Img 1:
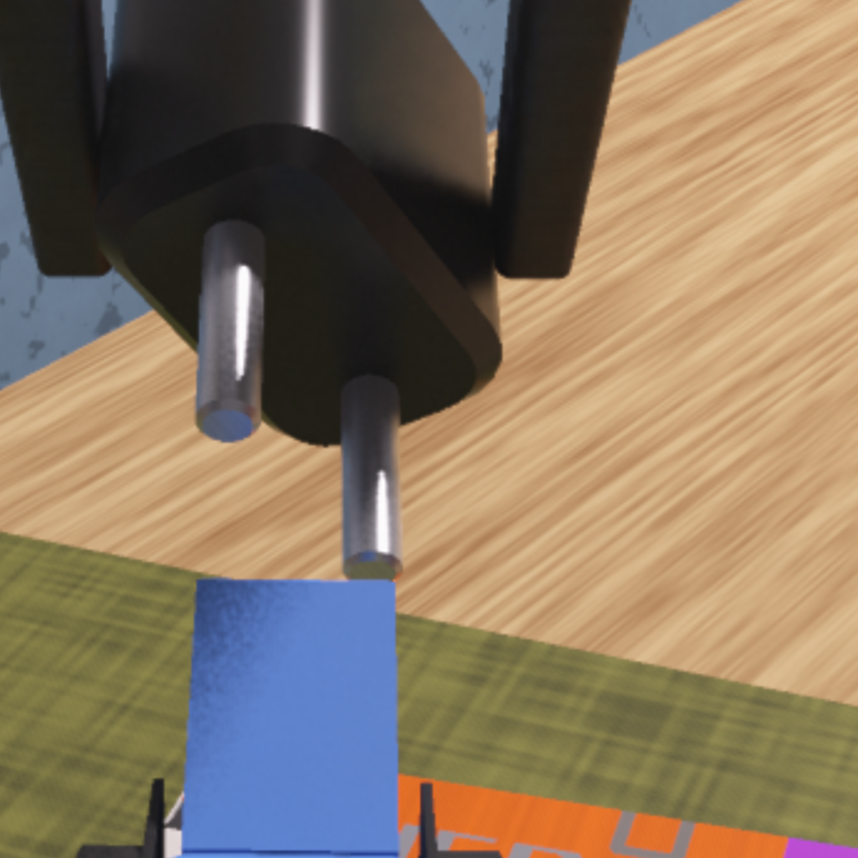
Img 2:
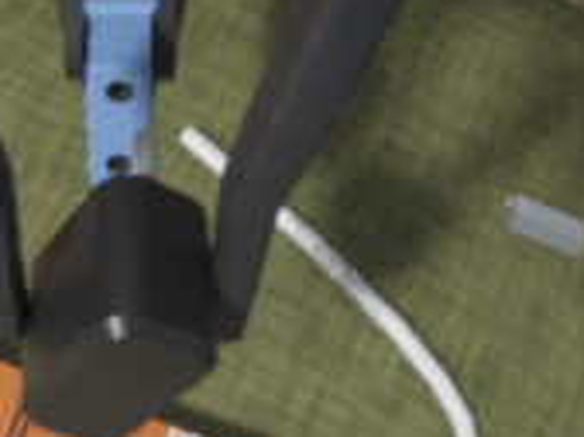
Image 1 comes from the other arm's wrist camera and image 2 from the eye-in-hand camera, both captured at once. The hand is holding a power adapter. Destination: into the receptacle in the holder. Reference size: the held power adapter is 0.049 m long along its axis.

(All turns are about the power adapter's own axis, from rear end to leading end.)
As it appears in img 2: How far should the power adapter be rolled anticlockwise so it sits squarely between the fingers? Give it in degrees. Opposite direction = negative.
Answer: 31

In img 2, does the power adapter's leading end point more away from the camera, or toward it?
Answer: Away
